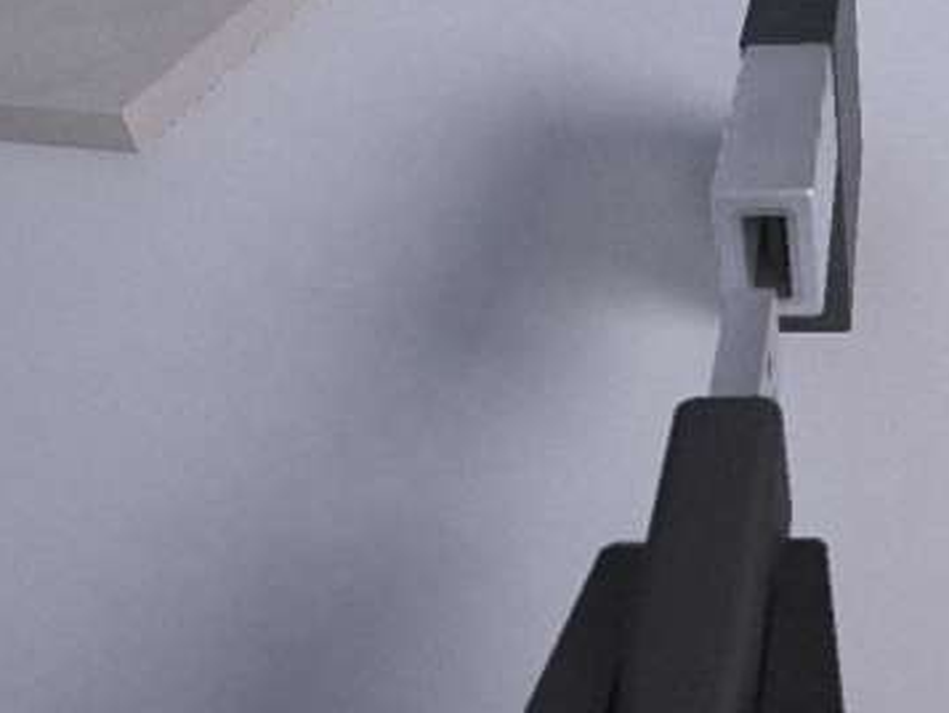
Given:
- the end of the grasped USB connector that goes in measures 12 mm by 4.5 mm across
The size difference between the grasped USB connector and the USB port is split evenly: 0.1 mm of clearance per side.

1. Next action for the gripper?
It's lined up and straight, so push it straight in.

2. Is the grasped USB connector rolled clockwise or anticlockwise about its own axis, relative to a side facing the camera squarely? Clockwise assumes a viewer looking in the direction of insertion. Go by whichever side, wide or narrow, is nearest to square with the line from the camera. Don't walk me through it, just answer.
anticlockwise

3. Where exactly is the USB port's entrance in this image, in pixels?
(767, 257)

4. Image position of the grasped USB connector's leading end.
(756, 330)

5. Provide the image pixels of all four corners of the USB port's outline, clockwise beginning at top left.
(740, 215), (786, 214), (793, 298), (749, 299)

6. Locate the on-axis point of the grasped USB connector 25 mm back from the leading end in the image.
(708, 636)

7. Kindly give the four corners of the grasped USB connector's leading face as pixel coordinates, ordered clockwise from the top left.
(727, 287), (774, 286), (783, 371), (738, 372)

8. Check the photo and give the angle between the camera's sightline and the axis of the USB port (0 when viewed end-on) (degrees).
50.1°

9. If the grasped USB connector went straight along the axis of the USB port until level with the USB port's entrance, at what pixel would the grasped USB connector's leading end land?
(767, 257)

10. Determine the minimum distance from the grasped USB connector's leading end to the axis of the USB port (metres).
0.000 m
